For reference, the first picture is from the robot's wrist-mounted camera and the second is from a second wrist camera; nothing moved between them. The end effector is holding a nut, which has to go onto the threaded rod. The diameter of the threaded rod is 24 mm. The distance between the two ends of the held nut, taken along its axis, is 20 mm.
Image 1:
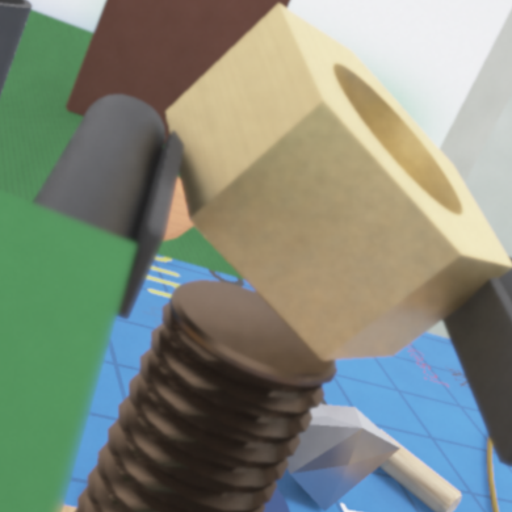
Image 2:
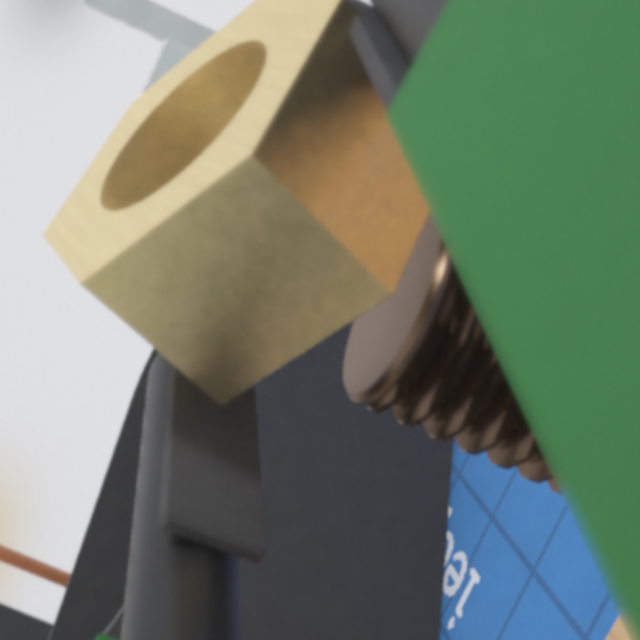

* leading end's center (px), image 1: (280, 237)
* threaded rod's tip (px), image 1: (256, 324)
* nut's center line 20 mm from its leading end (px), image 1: (396, 140)
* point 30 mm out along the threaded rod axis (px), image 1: (358, 111)
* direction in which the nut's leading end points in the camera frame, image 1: [-0.71, 0.61, 0.34]
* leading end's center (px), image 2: (305, 244)
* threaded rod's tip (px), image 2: (390, 300)
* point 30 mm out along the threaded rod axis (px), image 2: (136, 185)
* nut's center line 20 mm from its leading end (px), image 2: (183, 126)
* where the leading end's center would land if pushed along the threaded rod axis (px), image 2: (381, 279)
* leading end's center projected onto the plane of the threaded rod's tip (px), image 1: (250, 300)
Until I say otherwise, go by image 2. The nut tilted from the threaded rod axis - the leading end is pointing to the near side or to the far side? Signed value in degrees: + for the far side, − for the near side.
+16
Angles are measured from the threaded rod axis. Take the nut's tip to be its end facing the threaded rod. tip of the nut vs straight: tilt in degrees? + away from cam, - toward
+16°
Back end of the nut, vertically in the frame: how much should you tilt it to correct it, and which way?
18°, down
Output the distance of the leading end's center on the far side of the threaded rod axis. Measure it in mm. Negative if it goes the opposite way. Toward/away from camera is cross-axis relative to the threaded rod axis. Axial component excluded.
+7
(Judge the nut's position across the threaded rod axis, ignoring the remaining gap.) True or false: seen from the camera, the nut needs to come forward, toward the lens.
True
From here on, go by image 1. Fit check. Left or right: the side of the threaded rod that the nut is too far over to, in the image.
Left
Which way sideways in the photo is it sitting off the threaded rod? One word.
left
